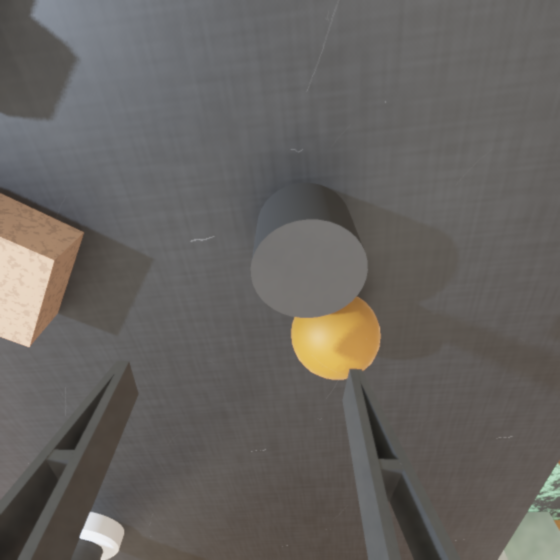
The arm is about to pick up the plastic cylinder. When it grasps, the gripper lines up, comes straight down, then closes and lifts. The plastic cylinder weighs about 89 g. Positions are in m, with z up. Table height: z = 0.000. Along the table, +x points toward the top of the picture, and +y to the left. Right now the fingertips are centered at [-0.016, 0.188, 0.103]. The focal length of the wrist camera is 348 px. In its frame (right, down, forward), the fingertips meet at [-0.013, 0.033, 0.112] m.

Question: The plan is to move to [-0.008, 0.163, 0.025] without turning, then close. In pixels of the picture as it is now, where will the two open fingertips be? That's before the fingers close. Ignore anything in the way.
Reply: [237, 242] and [375, 247]

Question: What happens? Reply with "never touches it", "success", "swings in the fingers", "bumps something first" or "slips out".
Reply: success

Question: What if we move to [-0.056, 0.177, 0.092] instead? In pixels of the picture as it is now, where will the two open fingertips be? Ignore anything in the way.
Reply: [192, 421] and [357, 426]
